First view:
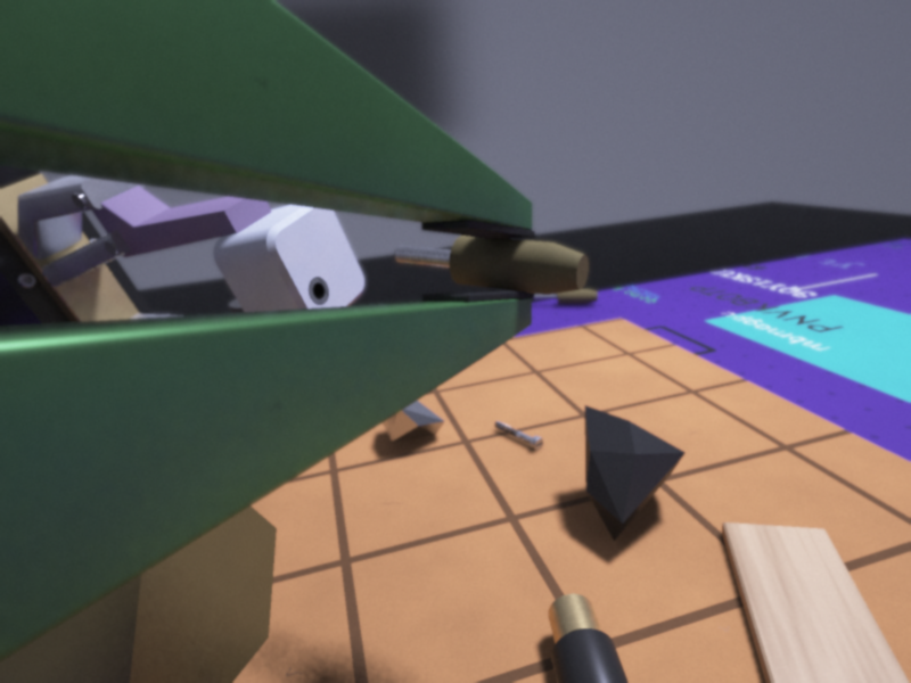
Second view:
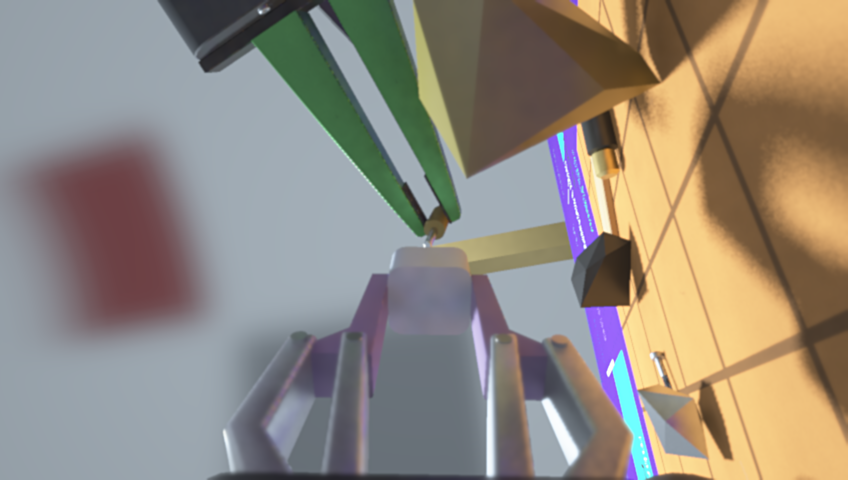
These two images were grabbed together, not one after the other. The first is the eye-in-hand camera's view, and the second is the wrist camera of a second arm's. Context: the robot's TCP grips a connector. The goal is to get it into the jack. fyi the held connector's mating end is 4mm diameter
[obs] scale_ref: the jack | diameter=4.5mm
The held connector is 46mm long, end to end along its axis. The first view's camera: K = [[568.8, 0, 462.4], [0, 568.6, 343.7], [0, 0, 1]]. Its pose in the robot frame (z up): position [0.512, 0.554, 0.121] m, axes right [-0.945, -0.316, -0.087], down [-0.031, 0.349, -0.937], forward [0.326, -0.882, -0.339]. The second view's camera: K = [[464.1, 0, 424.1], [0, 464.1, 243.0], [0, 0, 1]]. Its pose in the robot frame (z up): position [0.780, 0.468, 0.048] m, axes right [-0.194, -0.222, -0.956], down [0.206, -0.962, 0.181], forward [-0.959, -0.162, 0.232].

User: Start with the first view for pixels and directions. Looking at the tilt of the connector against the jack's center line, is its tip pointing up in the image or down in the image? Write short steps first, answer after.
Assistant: Tip at [397, 253]
30 mm back along its center line: [509, 264]
If it were straight, that would be at [509, 235]
The difference has a component of 29.2 px down in the image
At about 4.74 px/mm, that's 29.2 / 4.74 = 6.2 mm
Its rear end leans asin(6.2 / 30) = 12° that way, so its tip points up in the image
Answer: Up
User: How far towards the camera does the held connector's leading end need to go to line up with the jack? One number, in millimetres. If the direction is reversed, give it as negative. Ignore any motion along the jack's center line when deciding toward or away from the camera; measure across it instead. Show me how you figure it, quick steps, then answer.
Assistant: The first view: tip at [397, 253], jack at [318, 290]
The second view: tip at [427, 245], jack at [441, 263]
Let g be the gap along the axis, d the offset away from the first view's camera, and s the offset downward in the first view
s ≈ -6.5 mm
In the first view it looks 19.5 mm out along the axis: 0.71 g + 0.7 d + 0.02 s = 19.5
In the second view it looks 8.7 mm out along the axis: 0.38 g - 0.87 d + 0.3 s = 8.7
Solving: g = 27.8 mm, d = -0.1 mm
Answer: -0.1
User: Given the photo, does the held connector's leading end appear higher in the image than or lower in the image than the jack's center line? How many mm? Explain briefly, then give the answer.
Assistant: Tip at [397, 253], jack at [318, 290]
Gap along the axis ≈ 27.8 mm
Pushed straight in, it lands at [313, 266]
Its miss has a component of 24.7 px up in the image
Scale that way ≈ 3.8 px/mm
Offset = 24.7 / 3.8 = 6.5 mm
Answer: 6.5 mm higher
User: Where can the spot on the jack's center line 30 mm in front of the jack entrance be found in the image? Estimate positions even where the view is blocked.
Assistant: [409, 279]
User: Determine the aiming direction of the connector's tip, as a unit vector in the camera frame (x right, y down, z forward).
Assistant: [-0.86, -0.16, 0.49]
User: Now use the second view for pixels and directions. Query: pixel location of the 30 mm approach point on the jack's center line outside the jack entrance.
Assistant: [440, 239]
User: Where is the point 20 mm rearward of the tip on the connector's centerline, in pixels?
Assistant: [435, 228]
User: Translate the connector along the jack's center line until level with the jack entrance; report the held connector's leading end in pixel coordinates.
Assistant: [427, 268]
